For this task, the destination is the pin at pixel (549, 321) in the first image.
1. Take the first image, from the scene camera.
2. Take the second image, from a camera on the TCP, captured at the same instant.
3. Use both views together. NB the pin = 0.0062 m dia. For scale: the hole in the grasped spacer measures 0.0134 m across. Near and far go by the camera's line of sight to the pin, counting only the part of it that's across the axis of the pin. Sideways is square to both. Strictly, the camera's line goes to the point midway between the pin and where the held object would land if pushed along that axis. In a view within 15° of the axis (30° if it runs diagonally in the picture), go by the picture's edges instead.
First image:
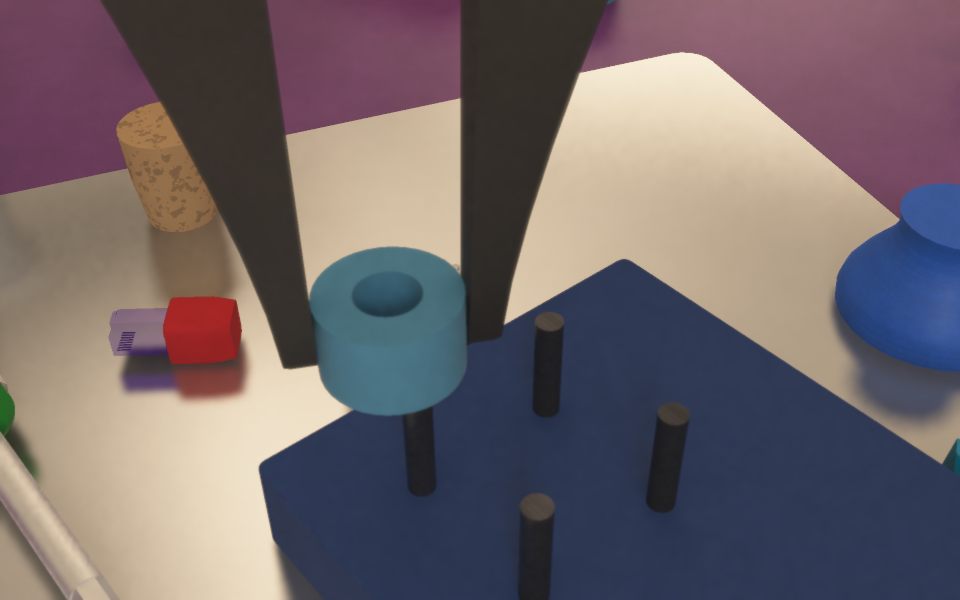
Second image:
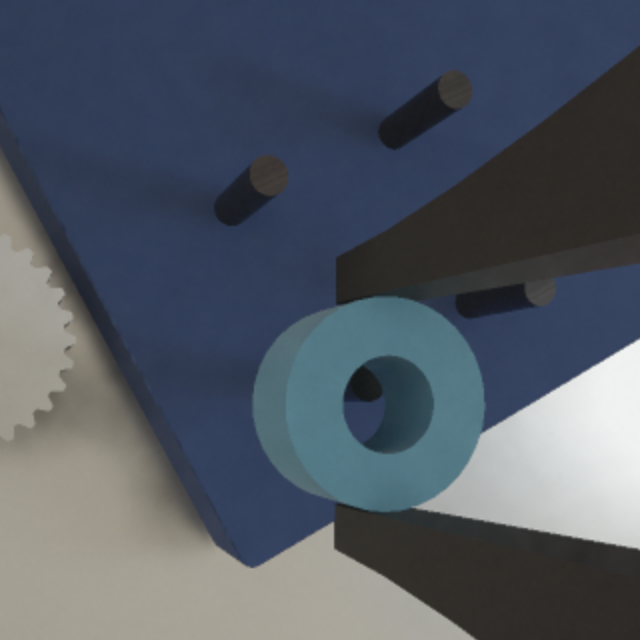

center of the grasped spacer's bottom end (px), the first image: (393, 363)
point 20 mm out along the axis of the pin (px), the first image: (552, 246)
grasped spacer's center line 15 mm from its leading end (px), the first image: (388, 305)
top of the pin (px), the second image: (269, 175)
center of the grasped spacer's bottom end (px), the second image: (344, 404)
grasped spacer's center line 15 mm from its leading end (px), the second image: (381, 404)
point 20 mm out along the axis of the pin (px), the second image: (308, 140)
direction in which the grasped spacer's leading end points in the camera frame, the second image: [-0.34, -0.05, 0.94]
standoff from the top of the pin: 5 mm
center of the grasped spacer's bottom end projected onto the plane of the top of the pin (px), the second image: (334, 404)
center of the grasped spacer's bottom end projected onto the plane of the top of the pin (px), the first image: (394, 380)
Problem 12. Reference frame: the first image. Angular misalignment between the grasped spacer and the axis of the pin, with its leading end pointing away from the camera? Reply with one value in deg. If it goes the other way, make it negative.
0.0
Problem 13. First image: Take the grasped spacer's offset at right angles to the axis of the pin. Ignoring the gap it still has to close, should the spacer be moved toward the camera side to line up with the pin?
No
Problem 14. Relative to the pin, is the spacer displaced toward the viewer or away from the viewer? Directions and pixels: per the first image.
Toward the viewer
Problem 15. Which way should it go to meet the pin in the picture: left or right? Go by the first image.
Right
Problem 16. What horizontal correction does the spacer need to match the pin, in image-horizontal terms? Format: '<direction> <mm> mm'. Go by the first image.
right 32 mm
